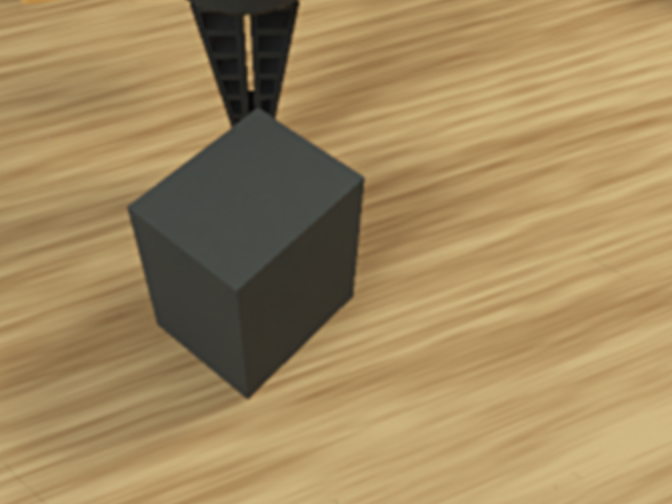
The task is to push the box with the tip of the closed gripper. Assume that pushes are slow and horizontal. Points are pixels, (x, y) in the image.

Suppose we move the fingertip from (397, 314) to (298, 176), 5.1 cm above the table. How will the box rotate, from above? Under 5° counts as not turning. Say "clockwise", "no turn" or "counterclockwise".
counterclockwise
